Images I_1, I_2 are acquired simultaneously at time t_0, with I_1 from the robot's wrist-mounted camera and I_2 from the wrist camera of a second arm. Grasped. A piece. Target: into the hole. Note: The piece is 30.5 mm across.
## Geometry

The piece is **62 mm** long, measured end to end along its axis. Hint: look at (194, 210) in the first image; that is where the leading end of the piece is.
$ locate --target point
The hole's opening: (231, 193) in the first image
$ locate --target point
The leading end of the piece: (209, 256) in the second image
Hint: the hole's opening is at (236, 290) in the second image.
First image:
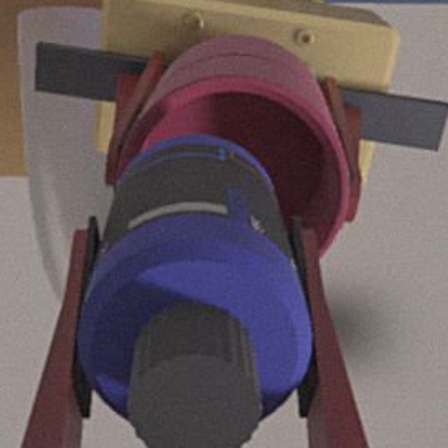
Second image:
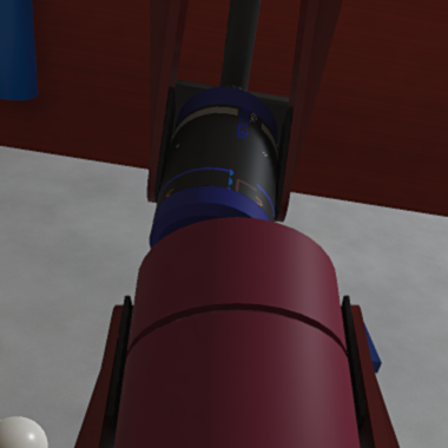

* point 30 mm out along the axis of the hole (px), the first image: (226, 254)
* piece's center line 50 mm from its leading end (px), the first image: (194, 354)
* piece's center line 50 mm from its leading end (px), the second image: (227, 131)
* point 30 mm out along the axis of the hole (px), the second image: (236, 203)
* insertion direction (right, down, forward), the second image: [0.00, 0.83, -0.56]
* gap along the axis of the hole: 10 mm
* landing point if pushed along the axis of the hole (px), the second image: (208, 287)
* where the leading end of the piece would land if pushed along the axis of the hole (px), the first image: (198, 192)

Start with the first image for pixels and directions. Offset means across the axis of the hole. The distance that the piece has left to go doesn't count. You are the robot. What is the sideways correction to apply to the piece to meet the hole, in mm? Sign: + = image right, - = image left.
+7 mm

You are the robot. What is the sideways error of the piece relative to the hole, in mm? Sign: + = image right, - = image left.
-7 mm

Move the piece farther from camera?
No

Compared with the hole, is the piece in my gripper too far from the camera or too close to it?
It's too far from the camera.

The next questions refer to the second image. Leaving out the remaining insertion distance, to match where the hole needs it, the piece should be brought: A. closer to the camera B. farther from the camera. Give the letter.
B

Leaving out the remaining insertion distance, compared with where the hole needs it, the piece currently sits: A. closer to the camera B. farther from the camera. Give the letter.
A
